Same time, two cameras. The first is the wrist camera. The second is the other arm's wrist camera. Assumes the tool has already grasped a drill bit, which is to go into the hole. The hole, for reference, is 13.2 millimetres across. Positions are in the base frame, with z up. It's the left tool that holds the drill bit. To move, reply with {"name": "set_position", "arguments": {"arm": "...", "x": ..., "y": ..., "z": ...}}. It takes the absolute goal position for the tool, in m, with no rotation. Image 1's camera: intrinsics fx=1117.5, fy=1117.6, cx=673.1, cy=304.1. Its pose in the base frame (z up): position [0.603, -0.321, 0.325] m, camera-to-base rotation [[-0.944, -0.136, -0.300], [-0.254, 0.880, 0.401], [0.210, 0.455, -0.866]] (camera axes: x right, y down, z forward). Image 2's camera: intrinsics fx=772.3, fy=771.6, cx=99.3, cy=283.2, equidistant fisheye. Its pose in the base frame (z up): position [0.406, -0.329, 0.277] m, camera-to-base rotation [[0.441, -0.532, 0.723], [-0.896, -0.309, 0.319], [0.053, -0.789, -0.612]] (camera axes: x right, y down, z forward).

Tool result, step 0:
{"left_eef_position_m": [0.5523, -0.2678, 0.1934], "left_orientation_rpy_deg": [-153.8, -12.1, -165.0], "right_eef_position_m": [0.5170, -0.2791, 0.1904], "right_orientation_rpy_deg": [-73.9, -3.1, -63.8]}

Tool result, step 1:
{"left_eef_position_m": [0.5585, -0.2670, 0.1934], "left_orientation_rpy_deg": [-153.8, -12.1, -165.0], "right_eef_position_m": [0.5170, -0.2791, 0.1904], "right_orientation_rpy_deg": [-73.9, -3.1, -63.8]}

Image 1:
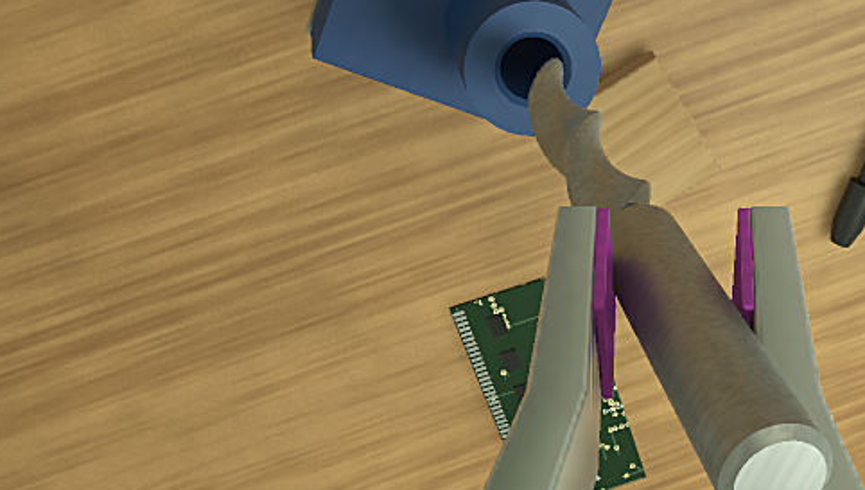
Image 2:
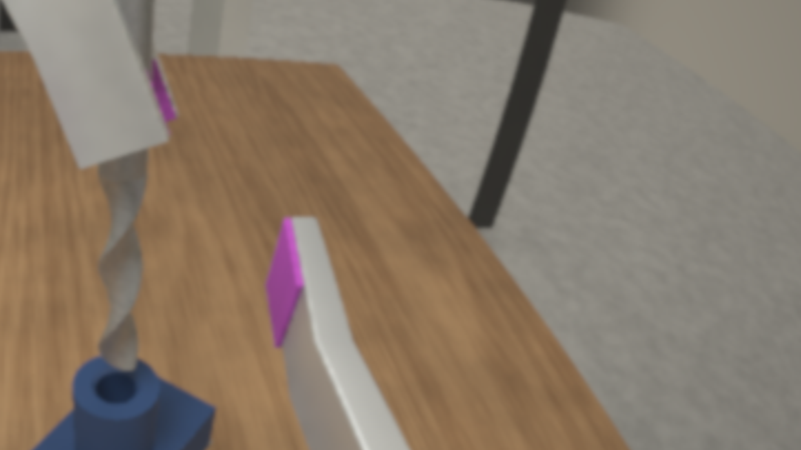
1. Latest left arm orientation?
[-153.8, -12.1, -165.0]
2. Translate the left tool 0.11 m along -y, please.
{"name": "set_position", "arguments": {"arm": "left", "x": 0.5585, "y": -0.3770, "z": 0.1934}}
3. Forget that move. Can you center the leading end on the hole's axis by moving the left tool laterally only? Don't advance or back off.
{"name": "set_position", "arguments": {"arm": "left", "x": 0.5586, "y": -0.2667, "z": 0.1934}}
